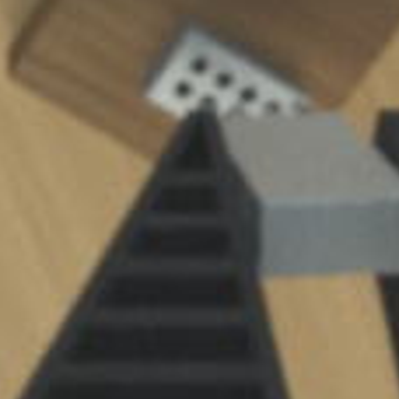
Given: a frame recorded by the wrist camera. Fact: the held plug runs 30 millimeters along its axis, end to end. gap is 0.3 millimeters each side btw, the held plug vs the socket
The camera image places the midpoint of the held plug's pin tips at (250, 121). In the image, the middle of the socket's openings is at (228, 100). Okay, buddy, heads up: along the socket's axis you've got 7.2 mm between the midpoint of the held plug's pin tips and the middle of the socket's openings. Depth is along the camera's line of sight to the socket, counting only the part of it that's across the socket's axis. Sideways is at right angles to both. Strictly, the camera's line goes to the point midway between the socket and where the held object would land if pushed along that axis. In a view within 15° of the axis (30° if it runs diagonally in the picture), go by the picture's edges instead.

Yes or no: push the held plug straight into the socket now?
No. Tilt the held plug's tail end 6° left, pivoting on its tip. Roll it 32° clockwise, as seen from its tail end. Shift the held plug 1.4 mm left. Then push it straight in.
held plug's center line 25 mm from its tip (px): (323, 217)
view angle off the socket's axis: 24°
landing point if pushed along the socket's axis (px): (239, 97)
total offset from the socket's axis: 1.4 mm
